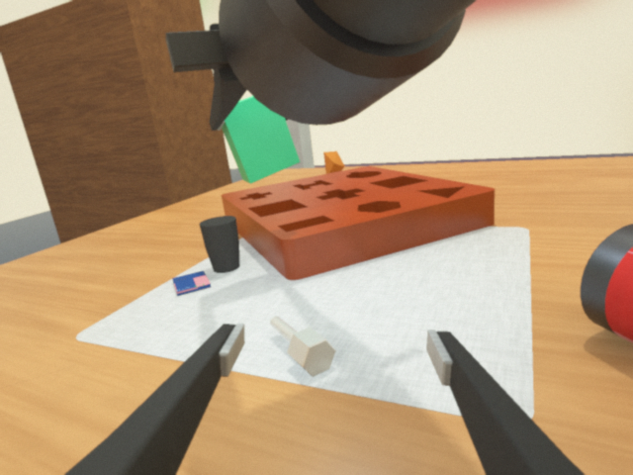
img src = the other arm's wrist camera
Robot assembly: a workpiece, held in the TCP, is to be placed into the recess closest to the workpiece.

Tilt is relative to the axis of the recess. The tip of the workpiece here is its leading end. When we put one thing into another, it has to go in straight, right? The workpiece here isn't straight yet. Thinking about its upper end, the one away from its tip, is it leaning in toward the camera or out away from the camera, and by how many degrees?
In toward the camera, 4.1 degrees.
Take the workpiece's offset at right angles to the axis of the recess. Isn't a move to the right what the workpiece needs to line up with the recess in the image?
Yes
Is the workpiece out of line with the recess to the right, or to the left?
left
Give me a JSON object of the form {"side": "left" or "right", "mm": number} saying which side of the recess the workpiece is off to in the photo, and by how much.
{"side": "left", "mm": 20.3}
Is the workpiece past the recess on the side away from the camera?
No
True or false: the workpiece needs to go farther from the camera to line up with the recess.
True
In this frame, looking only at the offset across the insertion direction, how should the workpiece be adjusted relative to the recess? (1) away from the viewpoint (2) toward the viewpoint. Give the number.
1
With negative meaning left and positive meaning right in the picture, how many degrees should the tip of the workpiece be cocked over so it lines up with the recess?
-12.2°
